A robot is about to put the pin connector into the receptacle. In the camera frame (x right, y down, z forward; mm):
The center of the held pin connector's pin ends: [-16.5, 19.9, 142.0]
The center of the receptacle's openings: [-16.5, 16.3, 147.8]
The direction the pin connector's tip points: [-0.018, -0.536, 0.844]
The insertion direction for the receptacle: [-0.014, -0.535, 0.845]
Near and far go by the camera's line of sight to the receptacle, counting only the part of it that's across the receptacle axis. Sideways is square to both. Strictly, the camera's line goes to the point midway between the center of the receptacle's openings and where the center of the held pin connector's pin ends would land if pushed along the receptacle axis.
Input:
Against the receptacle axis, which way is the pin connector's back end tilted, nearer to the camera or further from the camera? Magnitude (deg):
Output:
0°

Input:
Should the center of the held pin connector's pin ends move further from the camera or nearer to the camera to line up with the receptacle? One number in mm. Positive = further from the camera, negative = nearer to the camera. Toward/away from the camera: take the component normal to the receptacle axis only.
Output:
0.0

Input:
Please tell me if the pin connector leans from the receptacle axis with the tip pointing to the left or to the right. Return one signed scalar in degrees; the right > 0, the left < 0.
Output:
0
